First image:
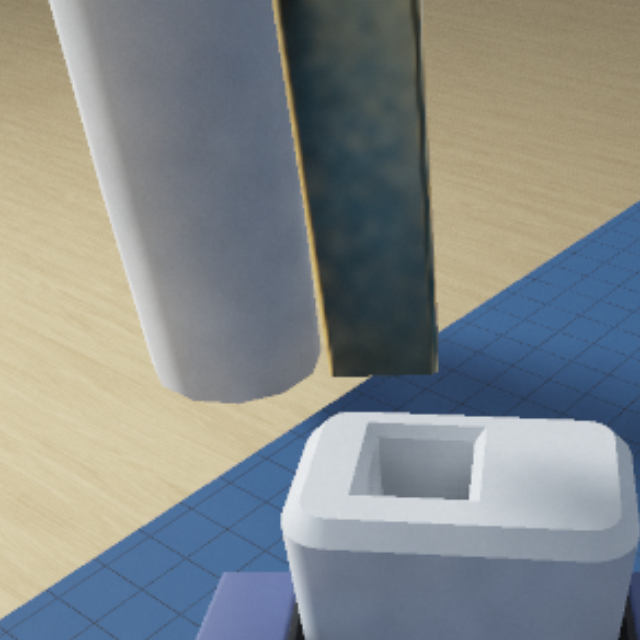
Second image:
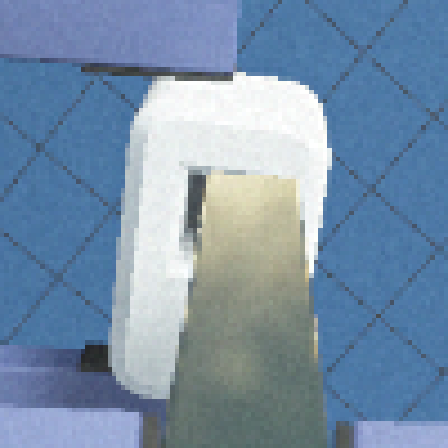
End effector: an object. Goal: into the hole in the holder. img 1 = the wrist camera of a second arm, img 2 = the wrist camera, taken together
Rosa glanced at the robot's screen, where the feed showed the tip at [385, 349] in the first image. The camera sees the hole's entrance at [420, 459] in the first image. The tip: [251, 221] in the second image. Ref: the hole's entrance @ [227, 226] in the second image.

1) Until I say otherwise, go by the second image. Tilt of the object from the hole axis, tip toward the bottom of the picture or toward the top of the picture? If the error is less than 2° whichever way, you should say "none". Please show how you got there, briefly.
Tip at [251, 221]
50 mm back along its center line: [248, 341]
If it were straight, that would be at [243, 356]
The difference has a component of 14.0 px toward the top of the picture
At about 11.89 px/mm, that's 14.0 / 11.89 = 1.2 mm
Its back end leans asin(1.2 / 50) = 1° that way, so its tip points toward the bottom of the picture
So: none
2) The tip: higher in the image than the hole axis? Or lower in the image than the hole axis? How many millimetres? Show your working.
Tip at [251, 221], hole at [227, 226]
Gap along the axis ≈ 10.6 mm
Pushed straight in, it lands at [252, 201]
Its miss has a component of 25.1 px toward the top of the picture
Scale that way ≈ 8.77 px/mm
Offset = 25.1 / 8.77 = 2.9 mm
So: Higher, 2.9 mm
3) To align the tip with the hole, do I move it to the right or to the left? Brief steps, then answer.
Tip at [251, 221], hole at [227, 226]
Gap along the axis ≈ 10.6 mm
Pushed straight in, it lands at [252, 201]
Its miss has a component of 25.2 px to the right
Scale that way ≈ 8.7 px/mm
Offset = 25.2 / 8.7 = 2.9 mm
So: Left
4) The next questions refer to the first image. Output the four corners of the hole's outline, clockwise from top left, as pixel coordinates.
[376, 428], [475, 432], [468, 493], [361, 488]
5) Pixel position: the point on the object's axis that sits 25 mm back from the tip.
[354, 24]
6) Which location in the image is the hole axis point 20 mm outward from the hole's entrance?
[411, 260]
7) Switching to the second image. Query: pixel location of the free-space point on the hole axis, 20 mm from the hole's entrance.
[222, 269]
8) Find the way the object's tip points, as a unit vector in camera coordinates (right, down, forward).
[0.00, -0.42, 0.91]
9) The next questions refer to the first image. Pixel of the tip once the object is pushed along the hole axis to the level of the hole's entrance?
[392, 444]
